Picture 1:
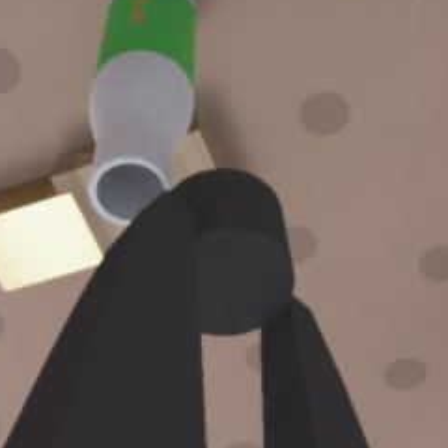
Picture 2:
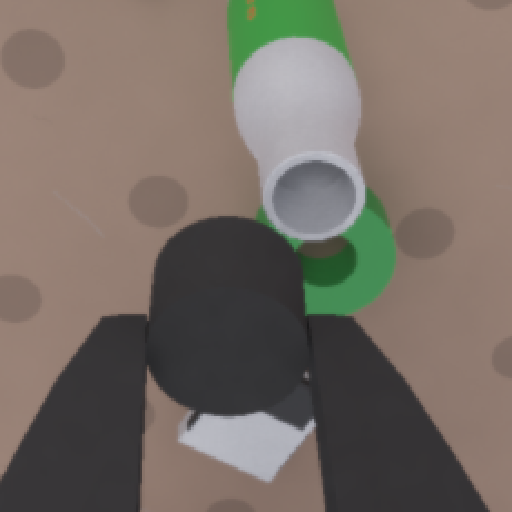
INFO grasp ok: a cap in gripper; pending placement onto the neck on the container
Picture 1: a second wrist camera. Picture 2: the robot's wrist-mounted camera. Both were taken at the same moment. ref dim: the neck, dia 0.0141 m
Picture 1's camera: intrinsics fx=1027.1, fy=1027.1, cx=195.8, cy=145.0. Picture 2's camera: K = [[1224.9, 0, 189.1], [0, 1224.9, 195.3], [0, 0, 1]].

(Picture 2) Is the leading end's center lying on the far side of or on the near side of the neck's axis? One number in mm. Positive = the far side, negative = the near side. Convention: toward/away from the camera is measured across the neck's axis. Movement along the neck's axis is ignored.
7.9
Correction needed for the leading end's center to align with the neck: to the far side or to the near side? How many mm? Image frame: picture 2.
7.9 mm to the near side
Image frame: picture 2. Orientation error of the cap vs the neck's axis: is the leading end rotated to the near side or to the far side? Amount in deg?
2° to the near side
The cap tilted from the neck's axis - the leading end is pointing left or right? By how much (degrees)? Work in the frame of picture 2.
2° right
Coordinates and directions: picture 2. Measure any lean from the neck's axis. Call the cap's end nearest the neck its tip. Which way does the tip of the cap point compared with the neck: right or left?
Right
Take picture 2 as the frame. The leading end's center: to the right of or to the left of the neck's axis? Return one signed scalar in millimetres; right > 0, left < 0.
-12.9
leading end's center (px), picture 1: [220, 220]
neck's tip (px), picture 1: [130, 192]
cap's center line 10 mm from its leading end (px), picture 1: [224, 257]
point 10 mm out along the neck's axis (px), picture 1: [126, 227]
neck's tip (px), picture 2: [314, 197]
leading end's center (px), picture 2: [227, 278]
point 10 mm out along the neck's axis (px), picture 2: [320, 235]
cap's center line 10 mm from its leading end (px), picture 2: [227, 322]
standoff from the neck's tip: 5.5 mm
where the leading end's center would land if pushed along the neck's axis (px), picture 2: [226, 257]
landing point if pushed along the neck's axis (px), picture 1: [220, 201]
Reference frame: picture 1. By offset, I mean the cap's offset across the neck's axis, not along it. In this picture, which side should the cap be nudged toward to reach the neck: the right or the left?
It should be nudged toward the left.
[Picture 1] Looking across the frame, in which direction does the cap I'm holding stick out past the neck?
To the right.
